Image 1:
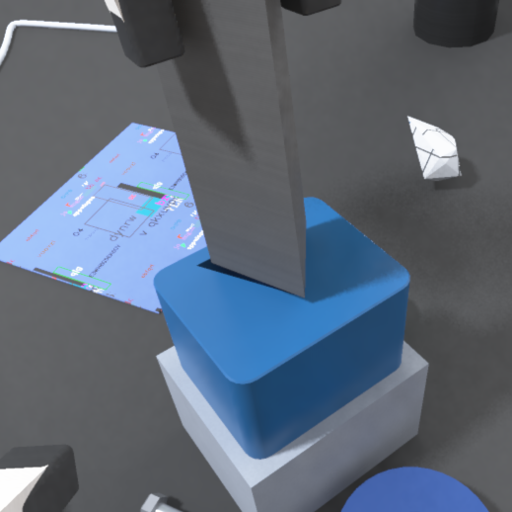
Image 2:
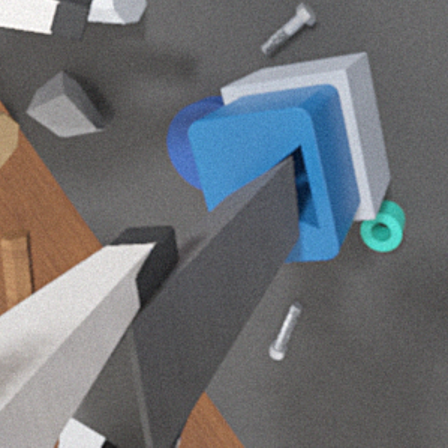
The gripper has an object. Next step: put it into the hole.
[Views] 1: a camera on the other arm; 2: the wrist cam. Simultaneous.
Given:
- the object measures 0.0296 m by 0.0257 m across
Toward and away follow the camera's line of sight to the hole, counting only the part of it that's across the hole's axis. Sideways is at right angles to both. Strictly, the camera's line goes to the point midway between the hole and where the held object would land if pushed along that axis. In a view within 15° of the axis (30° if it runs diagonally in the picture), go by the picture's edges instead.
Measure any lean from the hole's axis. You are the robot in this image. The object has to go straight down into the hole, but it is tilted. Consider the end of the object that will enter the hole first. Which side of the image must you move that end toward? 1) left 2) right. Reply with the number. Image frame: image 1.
1
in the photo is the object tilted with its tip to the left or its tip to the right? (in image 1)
right
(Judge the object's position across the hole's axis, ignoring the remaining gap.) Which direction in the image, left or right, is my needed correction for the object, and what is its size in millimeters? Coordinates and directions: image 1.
Left, 2.9 mm
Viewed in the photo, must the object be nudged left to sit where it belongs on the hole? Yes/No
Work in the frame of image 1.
Yes
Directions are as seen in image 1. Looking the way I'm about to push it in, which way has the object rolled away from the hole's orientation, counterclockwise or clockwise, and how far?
Clockwise, 7°.
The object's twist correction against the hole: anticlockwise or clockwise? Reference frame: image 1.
The twist correction is anticlockwise.
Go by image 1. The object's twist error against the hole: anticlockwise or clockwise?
The twist error is clockwise.
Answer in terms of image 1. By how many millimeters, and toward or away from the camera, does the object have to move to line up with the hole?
3.4 mm away from the camera.
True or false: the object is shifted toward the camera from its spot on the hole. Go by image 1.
True
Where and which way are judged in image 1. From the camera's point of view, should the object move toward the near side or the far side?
Toward the far side.
